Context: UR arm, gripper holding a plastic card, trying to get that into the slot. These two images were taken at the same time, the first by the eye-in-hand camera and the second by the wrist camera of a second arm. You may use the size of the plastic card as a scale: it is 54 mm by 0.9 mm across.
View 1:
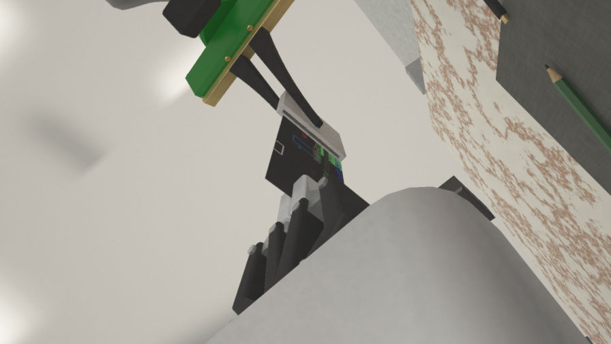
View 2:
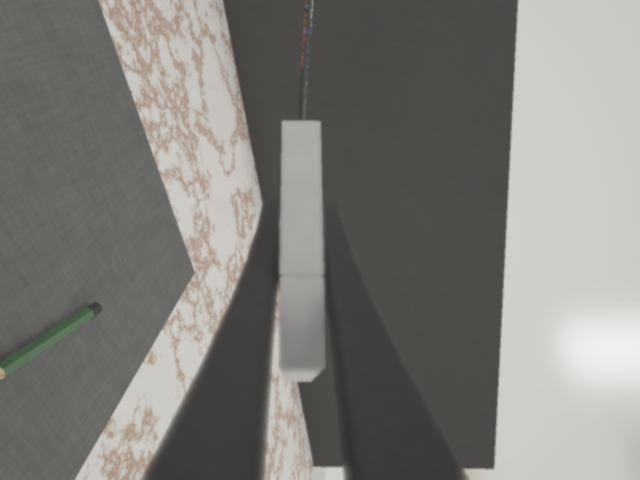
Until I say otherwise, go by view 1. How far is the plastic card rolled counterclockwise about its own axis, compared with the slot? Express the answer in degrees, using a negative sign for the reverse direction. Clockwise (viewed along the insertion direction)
0

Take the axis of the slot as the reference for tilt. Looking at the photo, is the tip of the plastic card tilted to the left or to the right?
To the right.

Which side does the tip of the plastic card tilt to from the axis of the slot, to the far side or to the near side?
Near side

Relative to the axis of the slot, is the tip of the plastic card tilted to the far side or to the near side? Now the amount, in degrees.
2° to the near side

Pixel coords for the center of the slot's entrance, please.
(312, 135)

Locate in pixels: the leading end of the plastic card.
(312, 140)

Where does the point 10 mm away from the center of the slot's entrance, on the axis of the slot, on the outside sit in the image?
(312, 139)

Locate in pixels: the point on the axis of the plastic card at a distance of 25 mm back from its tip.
(312, 155)

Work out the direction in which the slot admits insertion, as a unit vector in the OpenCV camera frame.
[0.00, -0.44, 0.90]

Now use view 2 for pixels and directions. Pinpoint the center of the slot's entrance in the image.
(300, 183)

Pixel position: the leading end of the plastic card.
(299, 152)

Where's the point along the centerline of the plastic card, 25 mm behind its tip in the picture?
(304, 83)

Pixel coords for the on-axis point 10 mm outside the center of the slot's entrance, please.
(300, 153)

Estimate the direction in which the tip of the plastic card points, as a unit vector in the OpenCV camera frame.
[-0.04, 0.94, -0.34]

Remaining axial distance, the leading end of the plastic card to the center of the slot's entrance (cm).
1.04 cm

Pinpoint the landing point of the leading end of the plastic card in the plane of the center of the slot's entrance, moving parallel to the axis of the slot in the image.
(300, 183)

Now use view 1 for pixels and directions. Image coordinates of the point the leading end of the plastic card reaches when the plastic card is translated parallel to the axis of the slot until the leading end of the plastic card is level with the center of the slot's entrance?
(312, 135)
